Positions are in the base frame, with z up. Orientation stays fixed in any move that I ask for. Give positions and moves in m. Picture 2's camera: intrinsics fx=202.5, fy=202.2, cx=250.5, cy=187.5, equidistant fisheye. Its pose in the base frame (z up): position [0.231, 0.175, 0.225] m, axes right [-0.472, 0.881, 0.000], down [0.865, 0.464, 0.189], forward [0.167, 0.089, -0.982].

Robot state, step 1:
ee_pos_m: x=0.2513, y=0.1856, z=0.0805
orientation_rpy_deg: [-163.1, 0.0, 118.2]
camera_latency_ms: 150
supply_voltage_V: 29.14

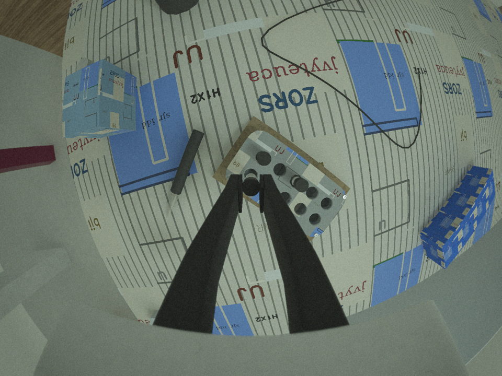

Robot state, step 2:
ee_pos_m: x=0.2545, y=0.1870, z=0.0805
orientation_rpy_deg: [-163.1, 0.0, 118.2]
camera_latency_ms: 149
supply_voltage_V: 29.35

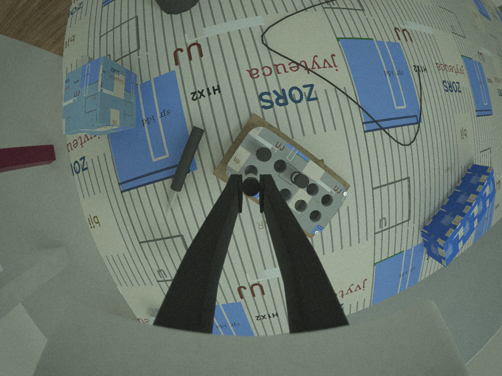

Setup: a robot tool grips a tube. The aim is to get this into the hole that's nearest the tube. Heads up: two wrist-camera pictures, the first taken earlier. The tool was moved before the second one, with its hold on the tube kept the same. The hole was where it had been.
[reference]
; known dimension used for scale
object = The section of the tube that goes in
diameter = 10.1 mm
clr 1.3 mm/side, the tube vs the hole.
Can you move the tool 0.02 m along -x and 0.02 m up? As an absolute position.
x=0.2345, y=0.1870, z=0.1005
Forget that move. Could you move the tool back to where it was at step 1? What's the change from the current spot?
x=-0.0032, y=-0.0014, z=0.0000
